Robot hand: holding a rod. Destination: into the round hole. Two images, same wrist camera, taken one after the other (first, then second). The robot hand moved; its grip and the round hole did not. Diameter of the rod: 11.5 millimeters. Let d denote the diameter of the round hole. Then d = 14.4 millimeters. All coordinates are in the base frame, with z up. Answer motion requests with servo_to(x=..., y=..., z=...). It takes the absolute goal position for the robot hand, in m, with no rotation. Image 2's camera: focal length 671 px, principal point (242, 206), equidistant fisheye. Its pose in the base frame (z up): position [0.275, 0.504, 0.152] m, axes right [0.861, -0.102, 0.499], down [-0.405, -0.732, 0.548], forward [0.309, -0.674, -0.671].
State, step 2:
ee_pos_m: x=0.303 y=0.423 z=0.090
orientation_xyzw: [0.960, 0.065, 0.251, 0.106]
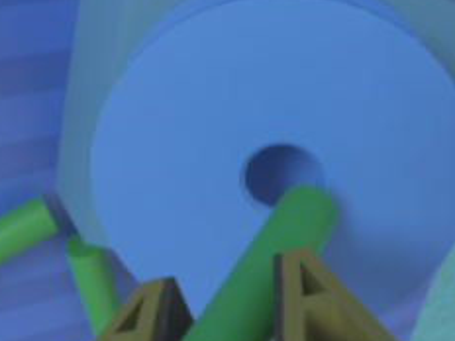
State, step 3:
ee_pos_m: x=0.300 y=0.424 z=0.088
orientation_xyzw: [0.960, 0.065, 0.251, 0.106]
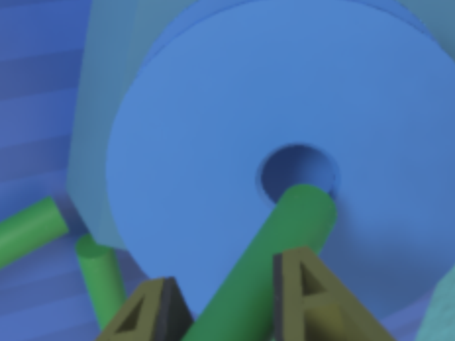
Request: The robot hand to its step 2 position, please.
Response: servo_to(x=0.303, y=0.423, z=0.090)
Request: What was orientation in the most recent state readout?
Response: [0.960, 0.065, 0.251, 0.106]
